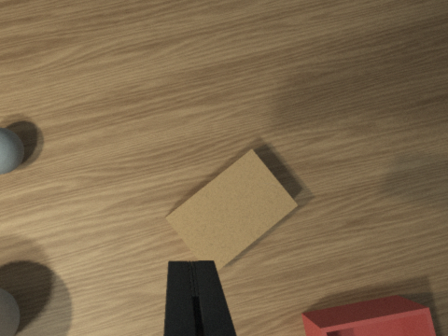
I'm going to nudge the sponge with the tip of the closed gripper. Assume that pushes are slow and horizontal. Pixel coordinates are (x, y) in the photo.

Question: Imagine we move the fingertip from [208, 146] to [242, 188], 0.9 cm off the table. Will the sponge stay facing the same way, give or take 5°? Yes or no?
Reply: No
